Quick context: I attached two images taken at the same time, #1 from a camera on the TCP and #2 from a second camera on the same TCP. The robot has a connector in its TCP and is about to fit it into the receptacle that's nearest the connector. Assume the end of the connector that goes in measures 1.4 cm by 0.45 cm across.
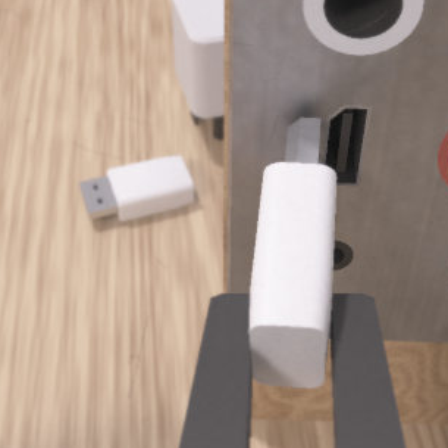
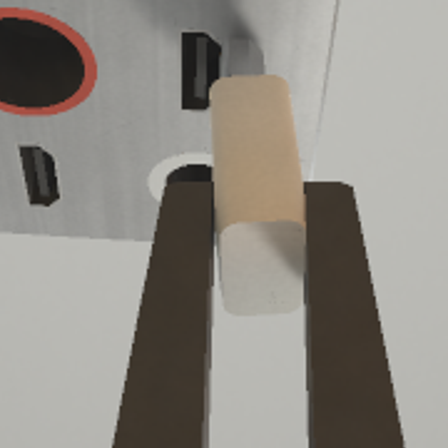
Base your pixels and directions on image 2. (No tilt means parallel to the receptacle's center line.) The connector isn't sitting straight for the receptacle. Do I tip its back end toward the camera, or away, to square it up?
Away

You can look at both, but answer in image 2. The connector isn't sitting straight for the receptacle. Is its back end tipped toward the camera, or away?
Toward
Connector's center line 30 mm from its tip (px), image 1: (289, 339)
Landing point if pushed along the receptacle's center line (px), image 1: (304, 145)
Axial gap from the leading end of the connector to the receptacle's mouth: 1.0 mm

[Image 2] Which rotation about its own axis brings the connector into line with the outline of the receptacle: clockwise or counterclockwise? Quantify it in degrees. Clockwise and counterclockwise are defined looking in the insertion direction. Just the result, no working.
Clockwise, 3°

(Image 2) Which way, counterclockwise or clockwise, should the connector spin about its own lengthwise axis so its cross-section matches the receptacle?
Clockwise
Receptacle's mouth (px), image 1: (344, 147)
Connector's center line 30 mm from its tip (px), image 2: (261, 253)

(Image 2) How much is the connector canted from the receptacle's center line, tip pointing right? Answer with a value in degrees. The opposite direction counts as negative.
-3
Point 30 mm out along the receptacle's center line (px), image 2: (190, 265)
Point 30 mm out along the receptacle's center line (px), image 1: (356, 317)
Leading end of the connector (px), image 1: (304, 149)
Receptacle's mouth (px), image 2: (201, 72)
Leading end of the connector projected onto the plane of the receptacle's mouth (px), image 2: (245, 75)
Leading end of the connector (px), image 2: (245, 80)

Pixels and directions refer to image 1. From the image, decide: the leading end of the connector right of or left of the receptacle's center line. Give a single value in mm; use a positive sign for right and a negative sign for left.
-5.8

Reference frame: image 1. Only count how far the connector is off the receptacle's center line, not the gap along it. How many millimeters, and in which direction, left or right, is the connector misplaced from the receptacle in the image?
5.8 mm, left

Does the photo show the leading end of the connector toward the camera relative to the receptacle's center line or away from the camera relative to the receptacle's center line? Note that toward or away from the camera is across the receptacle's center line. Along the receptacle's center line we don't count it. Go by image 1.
Toward
